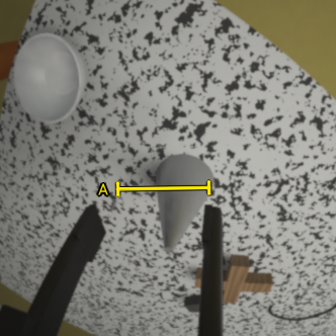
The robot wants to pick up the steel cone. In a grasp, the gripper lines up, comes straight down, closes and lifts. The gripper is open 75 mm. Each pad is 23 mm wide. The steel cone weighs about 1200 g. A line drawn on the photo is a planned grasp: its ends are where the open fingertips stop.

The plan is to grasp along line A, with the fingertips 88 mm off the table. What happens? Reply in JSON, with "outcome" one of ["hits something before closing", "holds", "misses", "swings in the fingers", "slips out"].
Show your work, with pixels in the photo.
Open fingertips: (117, 189) and (209, 187)
Way in: clear.
Between the pads: nothing. They close 29 mm to the side of it.
Answer: {"outcome": "misses"}
